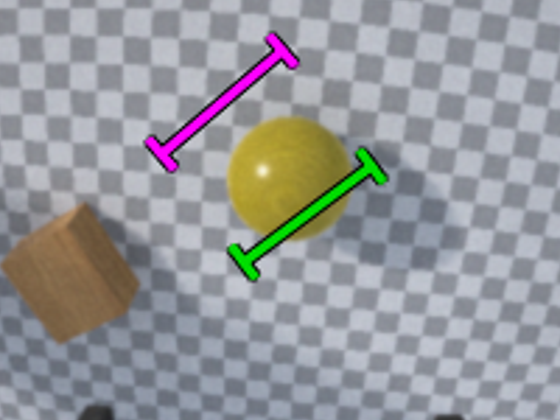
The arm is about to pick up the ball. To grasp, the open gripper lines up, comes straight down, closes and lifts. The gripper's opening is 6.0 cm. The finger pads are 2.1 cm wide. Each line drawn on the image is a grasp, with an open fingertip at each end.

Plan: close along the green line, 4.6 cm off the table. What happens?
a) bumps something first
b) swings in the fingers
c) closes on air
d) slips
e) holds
d
